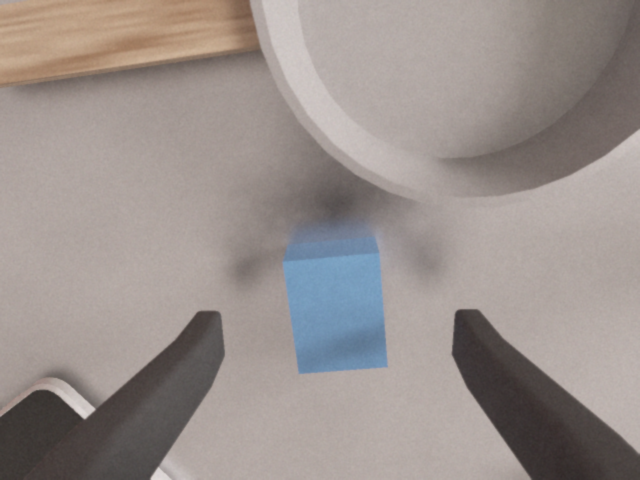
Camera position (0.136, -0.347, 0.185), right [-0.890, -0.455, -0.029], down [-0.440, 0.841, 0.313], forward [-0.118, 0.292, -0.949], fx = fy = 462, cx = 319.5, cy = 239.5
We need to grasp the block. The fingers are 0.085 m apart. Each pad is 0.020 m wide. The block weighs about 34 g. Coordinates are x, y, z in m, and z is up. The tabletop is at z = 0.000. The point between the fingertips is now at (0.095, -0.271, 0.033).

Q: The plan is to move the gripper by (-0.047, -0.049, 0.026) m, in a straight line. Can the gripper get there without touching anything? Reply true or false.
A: true
